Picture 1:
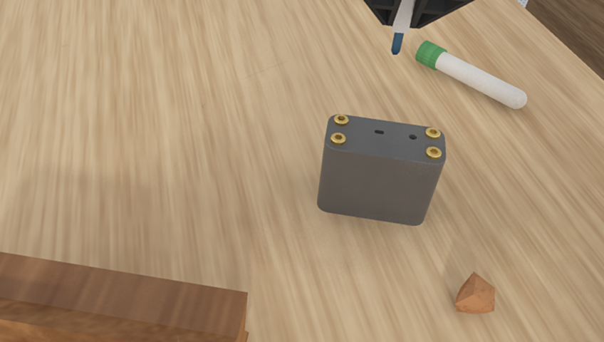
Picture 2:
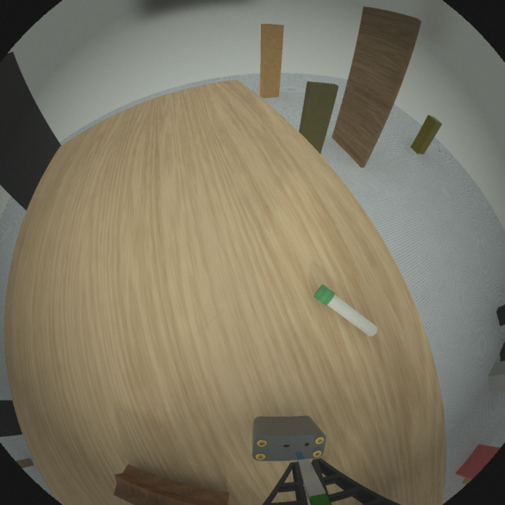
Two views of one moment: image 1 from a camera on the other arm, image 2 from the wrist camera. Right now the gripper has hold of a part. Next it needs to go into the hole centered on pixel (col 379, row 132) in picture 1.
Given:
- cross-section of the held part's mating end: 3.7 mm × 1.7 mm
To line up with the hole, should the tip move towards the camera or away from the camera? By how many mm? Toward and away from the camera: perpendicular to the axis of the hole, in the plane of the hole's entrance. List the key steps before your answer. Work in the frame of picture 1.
Picture 1: tip at (394,54), hole at (379,132)
Picture 2: tip at (298,451), hole at (286,445)
Let g be the gap along the axis, d the offset away from picture 1's camera, and s the offset to the right in picture 1
s ≈ -0.8 mm
In picture 1 it looks 31.2 mm out along the axis: 0.76 g + 0.64 d = 31.2
In picture 2 it looks 5.6 mm out along the axis: 0.53 g - 0.77 d + 0.36 s = 5.6
Solving: g = 30.1 mm, d = 13.0 mm
Final answer: towards, 13.0 mm
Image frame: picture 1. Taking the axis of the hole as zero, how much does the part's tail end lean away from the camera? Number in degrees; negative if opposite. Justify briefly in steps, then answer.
Tip at (394,54)
20 mm back along its center line: (404,8)
If it were straight, that would be at (405,7)
The difference has a component of 0.7 px towards the camera
At about 1.3 px/mm, that's 0.7 / 1.3 = 0.5 mm
Its tail end leans asin(0.5 / 20) = 1° that way, so its tip points away from the camera
Final answer: -1
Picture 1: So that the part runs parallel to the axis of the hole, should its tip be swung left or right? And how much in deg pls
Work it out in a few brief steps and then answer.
Tip at (394,54)
20 mm back along its center line: (404,8)
If it were straight, that would be at (405,7)
The difference has a component of 0.5 px left
At about 2.75 px/mm, that's 0.5 / 2.75 = 0.2 mm
Its tail end leans asin(0.2 / 20) = 1° that way, so its tip points right
Final answer: left, 1°
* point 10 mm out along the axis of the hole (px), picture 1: (383,113)
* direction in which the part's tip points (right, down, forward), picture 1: [-0.05, 0.68, 0.73]
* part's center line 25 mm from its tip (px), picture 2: (309,477)
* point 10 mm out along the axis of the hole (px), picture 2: (288,452)
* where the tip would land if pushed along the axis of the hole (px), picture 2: (289,430)
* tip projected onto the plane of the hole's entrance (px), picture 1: (381,112)
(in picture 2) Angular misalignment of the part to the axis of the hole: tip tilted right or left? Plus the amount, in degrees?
right, 1°
